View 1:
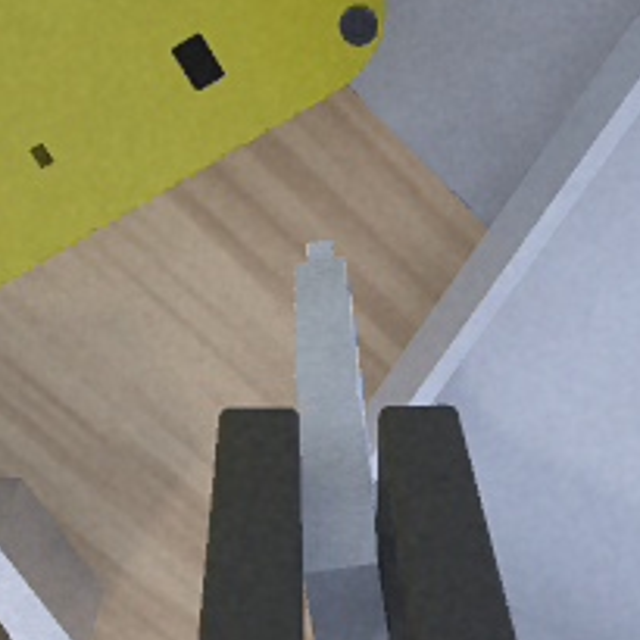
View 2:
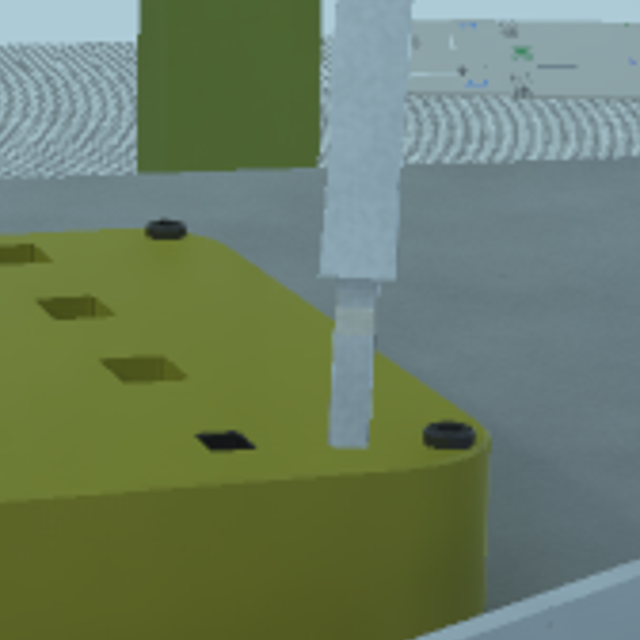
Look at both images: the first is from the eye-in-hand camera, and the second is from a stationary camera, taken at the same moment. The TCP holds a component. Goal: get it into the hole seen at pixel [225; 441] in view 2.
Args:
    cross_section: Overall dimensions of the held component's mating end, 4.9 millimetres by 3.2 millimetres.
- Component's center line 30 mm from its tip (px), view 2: (371, 62)
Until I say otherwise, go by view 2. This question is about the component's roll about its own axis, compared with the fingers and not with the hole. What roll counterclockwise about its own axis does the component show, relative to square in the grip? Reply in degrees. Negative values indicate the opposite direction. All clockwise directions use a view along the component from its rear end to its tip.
8.3
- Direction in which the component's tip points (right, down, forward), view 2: [-0.05, 0.97, 0.26]
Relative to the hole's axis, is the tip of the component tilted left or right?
Left
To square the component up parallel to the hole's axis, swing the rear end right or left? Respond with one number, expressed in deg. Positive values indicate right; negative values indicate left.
-2.0
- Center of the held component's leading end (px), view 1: (321, 259)
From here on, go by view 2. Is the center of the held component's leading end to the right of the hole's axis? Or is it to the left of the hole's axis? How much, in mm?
Right, 10 mm
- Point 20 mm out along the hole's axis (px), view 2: (227, 216)
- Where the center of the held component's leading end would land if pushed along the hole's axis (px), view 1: (322, 240)
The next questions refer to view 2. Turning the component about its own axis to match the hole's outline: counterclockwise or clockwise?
Counterclockwise
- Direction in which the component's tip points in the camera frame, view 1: [-0.03, -0.47, 0.88]
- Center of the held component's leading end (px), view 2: (348, 440)
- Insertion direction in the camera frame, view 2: [-0.01, 0.96, 0.29]
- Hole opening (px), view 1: (198, 62)
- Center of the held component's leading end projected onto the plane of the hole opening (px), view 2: (346, 527)
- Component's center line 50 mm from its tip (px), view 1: (333, 421)
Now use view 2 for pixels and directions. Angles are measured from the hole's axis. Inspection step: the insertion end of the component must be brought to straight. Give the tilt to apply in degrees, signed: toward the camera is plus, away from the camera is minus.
-1.9°
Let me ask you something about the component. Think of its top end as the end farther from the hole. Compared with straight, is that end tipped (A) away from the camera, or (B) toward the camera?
A
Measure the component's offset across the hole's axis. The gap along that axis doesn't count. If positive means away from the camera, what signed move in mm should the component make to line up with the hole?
+24 mm
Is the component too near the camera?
Yes
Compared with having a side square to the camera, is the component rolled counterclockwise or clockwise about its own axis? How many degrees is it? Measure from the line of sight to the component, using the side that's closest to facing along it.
Can't tell exactly from this view: somewhere between 12.0° clockwise and 17.0° counterclockwise. I'd look again from closer, or from another side.
